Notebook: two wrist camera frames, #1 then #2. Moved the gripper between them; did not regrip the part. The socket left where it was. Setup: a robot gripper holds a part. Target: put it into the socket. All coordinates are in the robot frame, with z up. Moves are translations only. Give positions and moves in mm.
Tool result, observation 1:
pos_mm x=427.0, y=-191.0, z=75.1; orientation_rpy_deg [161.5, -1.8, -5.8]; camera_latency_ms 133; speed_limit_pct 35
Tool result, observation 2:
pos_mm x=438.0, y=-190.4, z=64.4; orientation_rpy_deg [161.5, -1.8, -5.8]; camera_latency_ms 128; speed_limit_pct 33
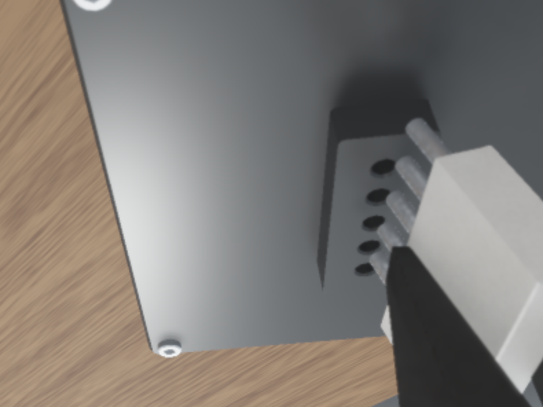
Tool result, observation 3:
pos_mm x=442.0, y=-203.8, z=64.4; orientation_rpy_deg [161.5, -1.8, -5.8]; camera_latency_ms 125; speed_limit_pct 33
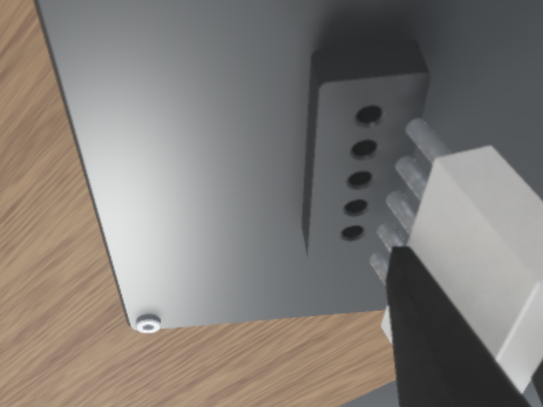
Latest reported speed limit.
33%

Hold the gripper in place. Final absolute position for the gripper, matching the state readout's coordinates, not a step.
x=442.0, y=-203.8, z=64.4
